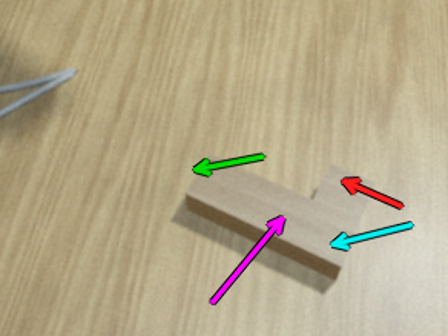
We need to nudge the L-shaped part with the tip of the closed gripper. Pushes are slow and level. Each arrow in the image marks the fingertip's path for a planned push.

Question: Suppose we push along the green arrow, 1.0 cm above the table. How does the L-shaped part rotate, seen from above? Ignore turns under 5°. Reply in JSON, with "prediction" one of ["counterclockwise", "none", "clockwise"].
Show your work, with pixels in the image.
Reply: The push goes from (262, 156) to (195, 169).
In the image, it goes mostly left.
The center of mass is at (286, 211).
The push's line passes above the center of mass.
Pushing left, above the center of mass, turns it counterclockwise.
Answer: {"prediction": "counterclockwise"}
